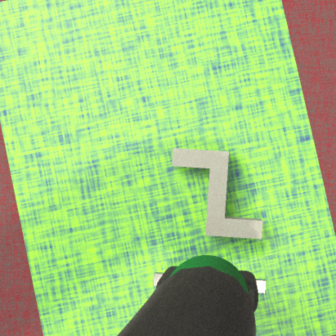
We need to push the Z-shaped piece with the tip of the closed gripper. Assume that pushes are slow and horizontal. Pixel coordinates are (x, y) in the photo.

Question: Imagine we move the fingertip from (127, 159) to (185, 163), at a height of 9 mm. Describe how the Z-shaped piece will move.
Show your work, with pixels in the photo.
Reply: In the photo, it goes mostly right.
The center of mass is at (217, 192).
The push's line passes above the center of mass.
Pushing right, above the center of mass, turns it clockwise.
Answer: It slides, and turns clockwise by about 10° (seen from above).
